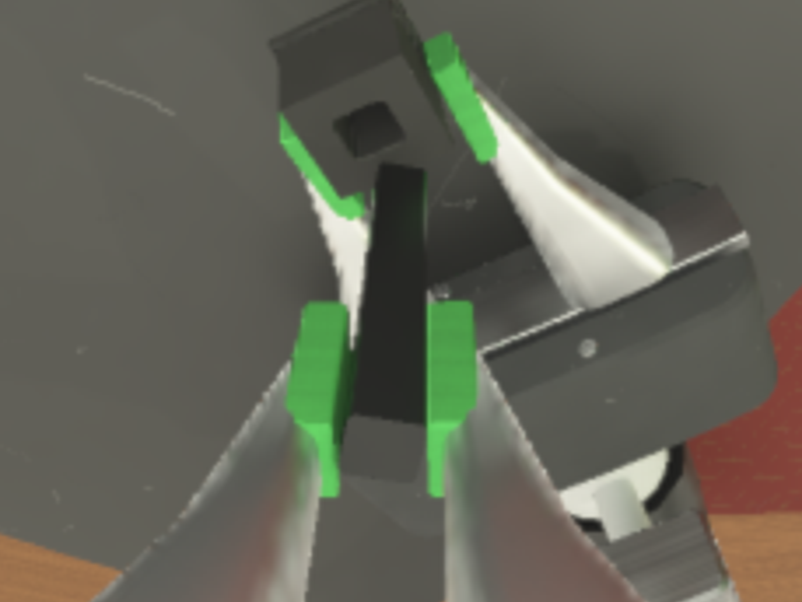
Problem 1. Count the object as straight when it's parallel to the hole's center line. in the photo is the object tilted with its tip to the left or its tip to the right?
right

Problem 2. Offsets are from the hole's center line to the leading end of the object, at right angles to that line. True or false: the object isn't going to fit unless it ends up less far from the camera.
True

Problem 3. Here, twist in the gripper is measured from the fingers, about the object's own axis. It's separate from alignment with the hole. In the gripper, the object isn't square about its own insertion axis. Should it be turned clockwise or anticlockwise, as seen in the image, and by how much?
anticlockwise, 12°

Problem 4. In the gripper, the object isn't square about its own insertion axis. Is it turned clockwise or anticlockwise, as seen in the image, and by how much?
clockwise, 12°

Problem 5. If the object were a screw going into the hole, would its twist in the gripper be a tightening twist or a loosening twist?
It would be a tightening twist of 12 degrees.

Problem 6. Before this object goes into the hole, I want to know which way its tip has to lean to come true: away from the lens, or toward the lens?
Toward the lens

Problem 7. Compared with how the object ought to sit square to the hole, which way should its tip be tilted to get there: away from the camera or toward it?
Toward it

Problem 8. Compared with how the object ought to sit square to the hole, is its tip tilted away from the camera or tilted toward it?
Away from the camera

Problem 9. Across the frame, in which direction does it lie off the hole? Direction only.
right
